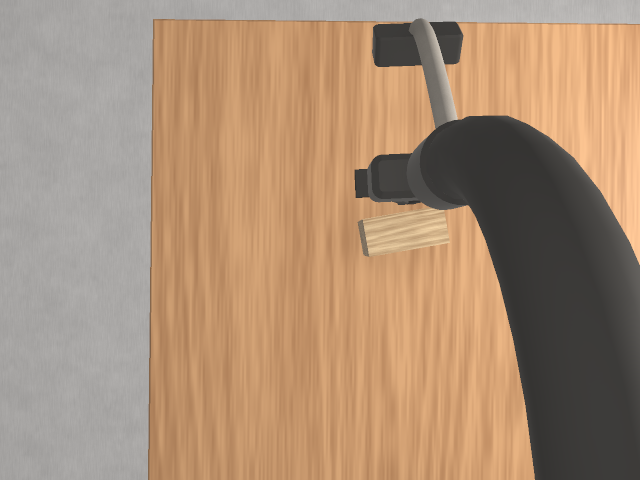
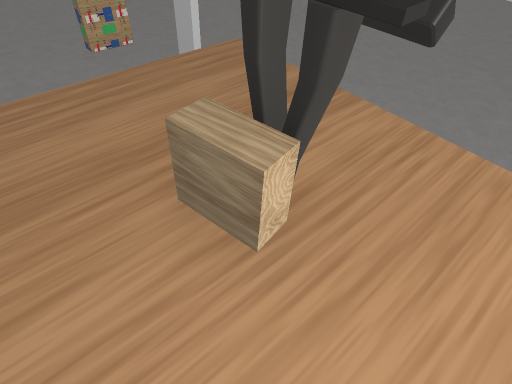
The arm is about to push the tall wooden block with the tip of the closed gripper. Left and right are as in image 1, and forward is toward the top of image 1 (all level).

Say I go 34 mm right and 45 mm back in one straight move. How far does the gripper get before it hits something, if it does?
About 6 mm
